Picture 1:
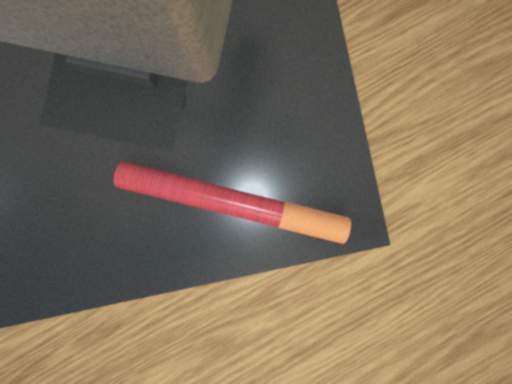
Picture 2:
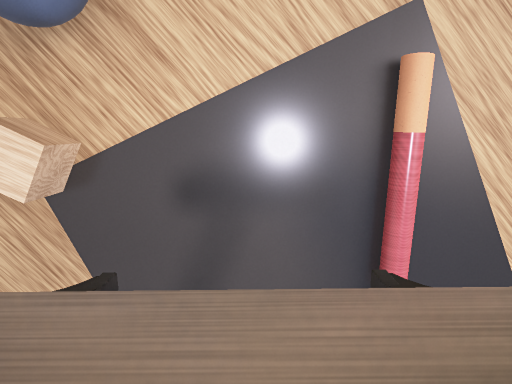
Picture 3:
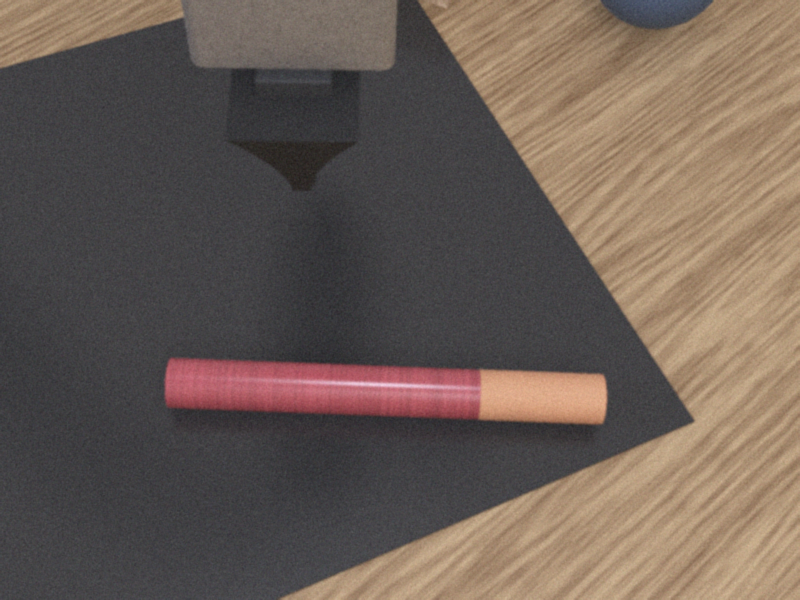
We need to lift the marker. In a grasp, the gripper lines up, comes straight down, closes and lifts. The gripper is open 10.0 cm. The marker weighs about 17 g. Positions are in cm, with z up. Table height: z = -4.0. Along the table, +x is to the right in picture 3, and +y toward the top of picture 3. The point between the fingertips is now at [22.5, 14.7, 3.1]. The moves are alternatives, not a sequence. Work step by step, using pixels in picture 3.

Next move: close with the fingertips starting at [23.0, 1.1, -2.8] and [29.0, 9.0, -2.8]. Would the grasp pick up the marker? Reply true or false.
Open fingertips: [311, 522] and [499, 301]
Their height above the table: 1.2 cm
Way in: clear.
The fingers overlap it by 0.4 cm from their tips.
They meet a corner or a slope.
That's too steep for friction to hold.
Answer: false

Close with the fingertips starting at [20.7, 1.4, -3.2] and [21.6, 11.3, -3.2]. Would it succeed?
Open fingertips: [235, 516] and [283, 248]
Their height above the table: 0.8 cm
Way in: clear.
The fingers overlap it by 0.8 cm from their tips.
Width at the pads: 1.5 cm
Once gripped, the pads press on it about 5° from head-on.
Weight: about 17 g
Center of mass: [387, 391], 4.2 cm horizontally from the middle of where it's gripped
The pads can hold that.
Answer: Yes

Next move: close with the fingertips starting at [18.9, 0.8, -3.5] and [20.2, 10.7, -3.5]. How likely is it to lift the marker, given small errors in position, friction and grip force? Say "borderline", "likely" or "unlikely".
Open fingertips: [175, 537] and [243, 267]
Their height above the table: 0.5 cm
Way in: clear.
The fingers overlap it by 1.1 cm from their tips.
Width at the pads: 1.6 cm
Once gripped, the pads press on it about 5° from head-on.
Weight: about 17 g
Center of mass: [387, 391], 5.7 cm horizontally from the middle of where it's gripped
The pads can hold that.
Answer: likely

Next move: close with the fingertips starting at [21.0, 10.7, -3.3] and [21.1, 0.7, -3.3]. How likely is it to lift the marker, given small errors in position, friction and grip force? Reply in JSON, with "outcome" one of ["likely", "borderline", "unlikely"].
Open fingertips: [266, 263] and [248, 538]
Their height above the table: 0.7 cm
Way in: clear.
The fingers overlap it by 0.9 cm from their tips.
Width at the pads: 1.5 cm
Once gripped, the pads press on it head-on.
Weight: about 17 g
Center of mass: [387, 391], 4.2 cm horizontally from the middle of where it's gripped
The pads can hold that.
Answer: {"outcome": "likely"}

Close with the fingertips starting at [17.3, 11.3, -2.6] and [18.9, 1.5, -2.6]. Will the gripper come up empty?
Open fingertips: [158, 236] and [174, 505]
Their height above the table: 1.4 cm
Way in: clear.
The fingers overlap it by 0.2 cm from their tips.
They meet a corner or a slope.
That's too steep for friction to hold.
Answer: Yes.
